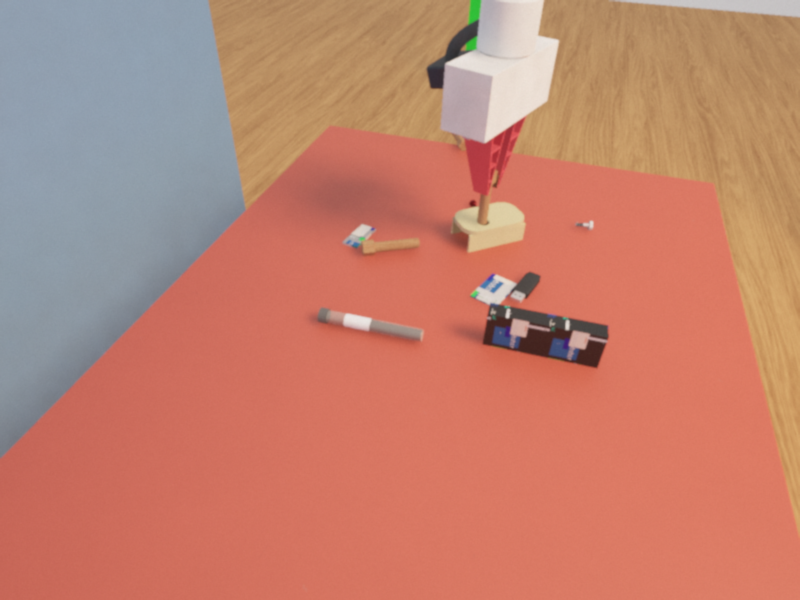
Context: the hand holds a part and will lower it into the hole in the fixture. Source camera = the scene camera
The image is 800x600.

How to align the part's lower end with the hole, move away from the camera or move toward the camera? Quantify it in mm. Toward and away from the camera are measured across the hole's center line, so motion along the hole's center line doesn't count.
Hard to tell from this view: somewhere between 1.0 mm away and 11.0 mm away. I'd look again from closer, or from another side.
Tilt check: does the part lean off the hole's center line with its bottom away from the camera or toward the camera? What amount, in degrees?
0°
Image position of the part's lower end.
(481, 222)
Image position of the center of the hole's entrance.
(483, 221)
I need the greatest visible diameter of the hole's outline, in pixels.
12
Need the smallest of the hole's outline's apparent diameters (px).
6
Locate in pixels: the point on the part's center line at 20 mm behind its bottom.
(483, 208)
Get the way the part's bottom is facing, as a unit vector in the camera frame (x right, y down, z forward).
[-0.02, 0.76, 0.65]
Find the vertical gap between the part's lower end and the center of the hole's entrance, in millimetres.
1.0
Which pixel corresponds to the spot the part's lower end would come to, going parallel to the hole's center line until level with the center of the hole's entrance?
(481, 223)
